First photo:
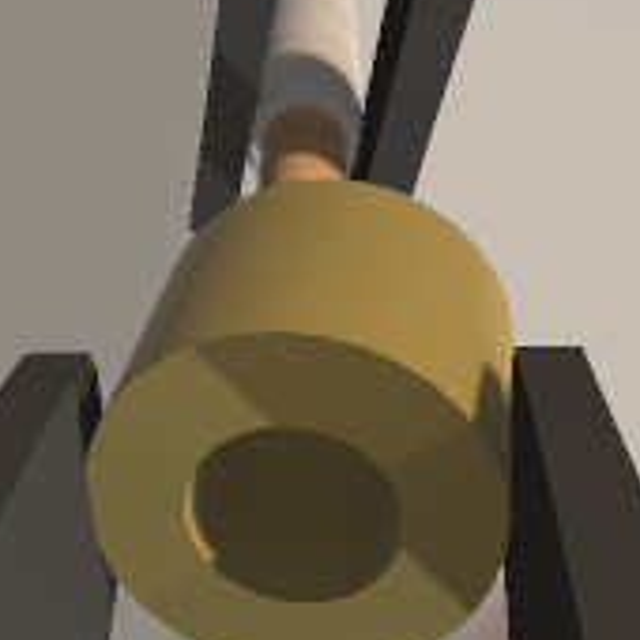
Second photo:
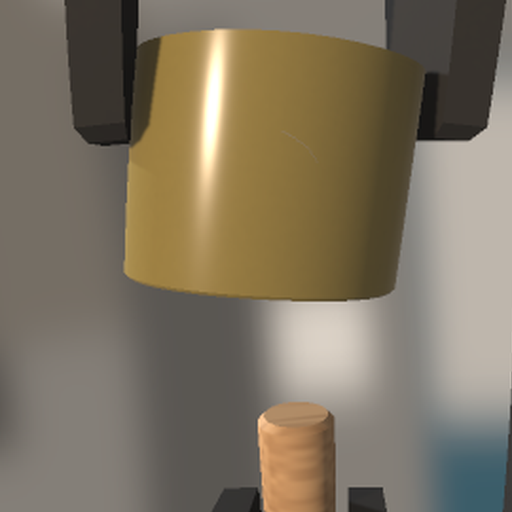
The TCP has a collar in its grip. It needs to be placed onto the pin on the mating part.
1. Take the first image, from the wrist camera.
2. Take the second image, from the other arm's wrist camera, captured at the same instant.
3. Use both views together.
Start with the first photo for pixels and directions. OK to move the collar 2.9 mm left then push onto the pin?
No. Swing the collar's back end 7 deg right and 2 deg toward the camera, pivoting on its leading end. Then make that move, and slide it straight on.
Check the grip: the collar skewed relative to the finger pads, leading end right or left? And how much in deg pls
Right, 5 deg
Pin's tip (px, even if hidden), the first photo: [299, 247]
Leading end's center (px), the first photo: [336, 340]
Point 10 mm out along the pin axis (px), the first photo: [297, 301]
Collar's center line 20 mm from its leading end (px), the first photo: [296, 503]
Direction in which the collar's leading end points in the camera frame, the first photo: [0.11, -0.62, 0.78]
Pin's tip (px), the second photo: [295, 414]
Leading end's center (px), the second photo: [260, 274]
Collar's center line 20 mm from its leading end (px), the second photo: [279, 72]
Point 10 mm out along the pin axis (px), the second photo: [292, 322]
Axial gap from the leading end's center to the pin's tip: 15.0 mm
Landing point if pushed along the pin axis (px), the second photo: [267, 413]
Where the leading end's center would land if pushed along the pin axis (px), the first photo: [334, 255]
